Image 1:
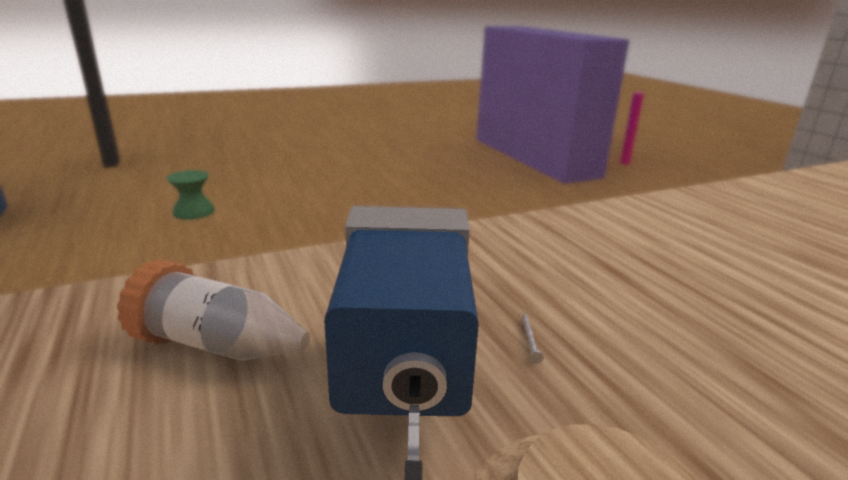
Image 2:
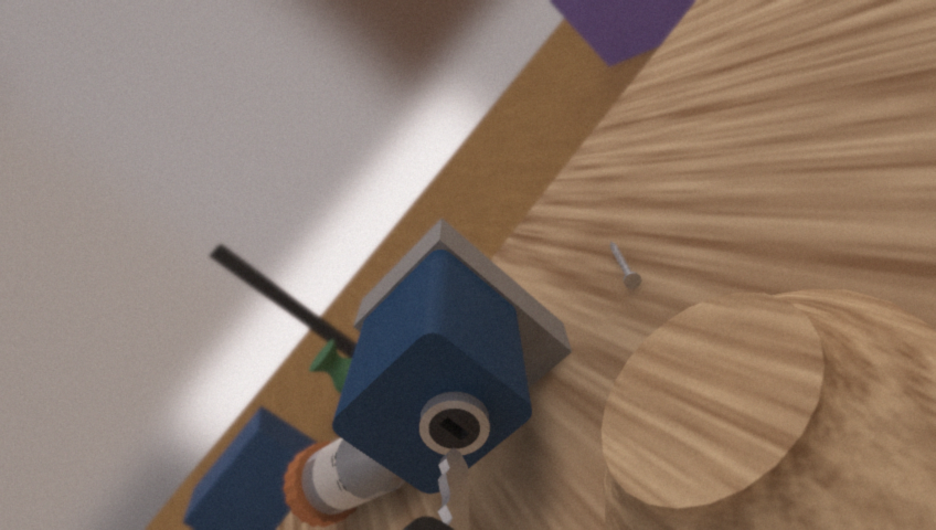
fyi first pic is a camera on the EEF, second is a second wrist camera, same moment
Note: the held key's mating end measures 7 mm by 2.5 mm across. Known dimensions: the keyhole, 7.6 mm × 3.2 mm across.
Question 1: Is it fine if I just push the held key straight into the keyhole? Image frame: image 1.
Yes. It's lined up and straight, so slide it straight in.
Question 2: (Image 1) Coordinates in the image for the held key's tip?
(414, 407)
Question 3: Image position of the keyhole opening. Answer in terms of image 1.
(414, 386)
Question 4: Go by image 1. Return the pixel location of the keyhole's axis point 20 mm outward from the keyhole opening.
(413, 442)
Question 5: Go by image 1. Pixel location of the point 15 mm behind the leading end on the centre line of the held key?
(413, 454)
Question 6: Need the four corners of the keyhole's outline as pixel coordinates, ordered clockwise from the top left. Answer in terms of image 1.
(409, 375), (420, 375), (420, 397), (408, 396)
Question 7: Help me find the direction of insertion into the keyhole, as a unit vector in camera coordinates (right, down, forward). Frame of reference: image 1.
[0.00, -0.43, 0.90]
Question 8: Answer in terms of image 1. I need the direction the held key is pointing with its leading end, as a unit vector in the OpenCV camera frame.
[0.00, -0.44, 0.90]
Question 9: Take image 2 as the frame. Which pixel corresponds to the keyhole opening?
(454, 429)
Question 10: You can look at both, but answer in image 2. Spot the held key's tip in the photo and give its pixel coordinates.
(453, 452)
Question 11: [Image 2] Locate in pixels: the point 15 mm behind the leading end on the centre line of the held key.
(453, 503)
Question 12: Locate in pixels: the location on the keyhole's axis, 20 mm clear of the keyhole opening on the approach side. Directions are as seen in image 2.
(452, 490)
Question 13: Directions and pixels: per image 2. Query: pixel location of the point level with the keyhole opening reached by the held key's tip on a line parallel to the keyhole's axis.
(453, 428)
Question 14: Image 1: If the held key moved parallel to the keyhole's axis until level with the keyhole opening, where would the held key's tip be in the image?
(414, 385)
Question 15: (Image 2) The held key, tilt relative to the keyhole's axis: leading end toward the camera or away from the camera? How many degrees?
0 deg
